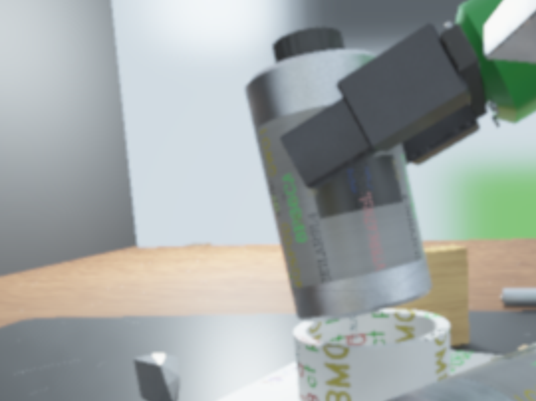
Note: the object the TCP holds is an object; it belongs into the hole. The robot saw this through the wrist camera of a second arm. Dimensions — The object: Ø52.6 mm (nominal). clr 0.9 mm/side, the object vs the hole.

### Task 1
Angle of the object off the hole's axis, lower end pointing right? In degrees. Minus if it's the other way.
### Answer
10

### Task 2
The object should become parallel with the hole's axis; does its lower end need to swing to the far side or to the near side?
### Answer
far side

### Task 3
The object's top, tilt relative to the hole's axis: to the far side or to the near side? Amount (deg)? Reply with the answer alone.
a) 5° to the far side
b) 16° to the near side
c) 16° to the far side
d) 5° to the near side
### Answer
a

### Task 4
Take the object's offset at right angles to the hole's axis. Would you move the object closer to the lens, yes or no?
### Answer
No

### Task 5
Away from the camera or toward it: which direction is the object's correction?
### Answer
Away from the camera.

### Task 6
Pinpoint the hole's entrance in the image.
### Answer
(371, 326)

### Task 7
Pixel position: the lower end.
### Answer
(365, 305)

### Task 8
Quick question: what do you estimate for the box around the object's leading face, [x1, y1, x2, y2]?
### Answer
[303, 290, 427, 322]

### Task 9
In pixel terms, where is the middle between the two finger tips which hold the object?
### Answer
(326, 169)

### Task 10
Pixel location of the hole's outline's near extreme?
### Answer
(373, 344)

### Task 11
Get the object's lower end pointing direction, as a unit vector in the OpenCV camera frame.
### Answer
[0.21, 0.97, 0.08]

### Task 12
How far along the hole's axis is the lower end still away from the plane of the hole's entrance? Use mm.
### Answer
12 mm

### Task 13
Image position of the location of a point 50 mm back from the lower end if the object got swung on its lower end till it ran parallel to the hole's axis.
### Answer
(359, 173)

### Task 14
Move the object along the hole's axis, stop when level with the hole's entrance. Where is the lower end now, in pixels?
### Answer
(367, 336)

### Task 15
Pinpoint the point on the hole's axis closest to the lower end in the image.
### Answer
(370, 297)
